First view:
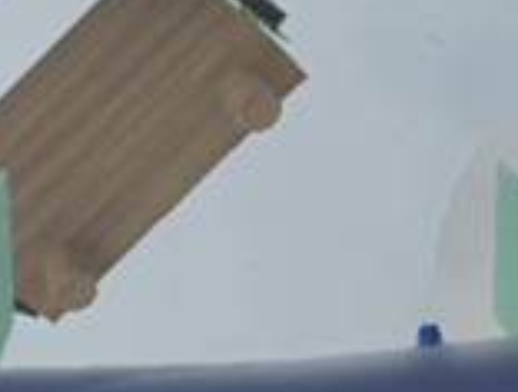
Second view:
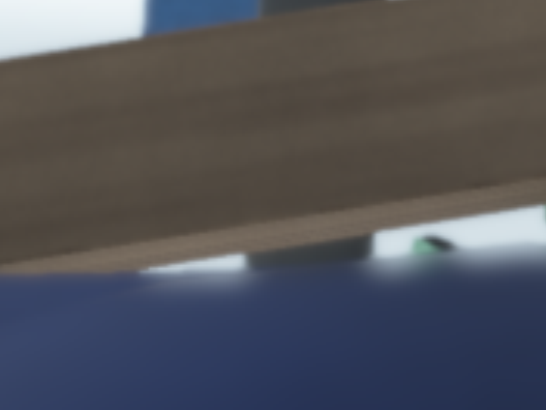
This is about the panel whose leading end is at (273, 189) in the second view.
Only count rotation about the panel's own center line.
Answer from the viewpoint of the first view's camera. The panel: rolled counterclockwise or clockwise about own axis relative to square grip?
Clockwise
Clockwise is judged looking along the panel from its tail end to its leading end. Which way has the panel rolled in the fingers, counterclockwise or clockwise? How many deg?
Counterclockwise, 8 degrees
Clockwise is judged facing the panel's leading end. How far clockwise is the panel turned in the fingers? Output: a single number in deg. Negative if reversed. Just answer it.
8
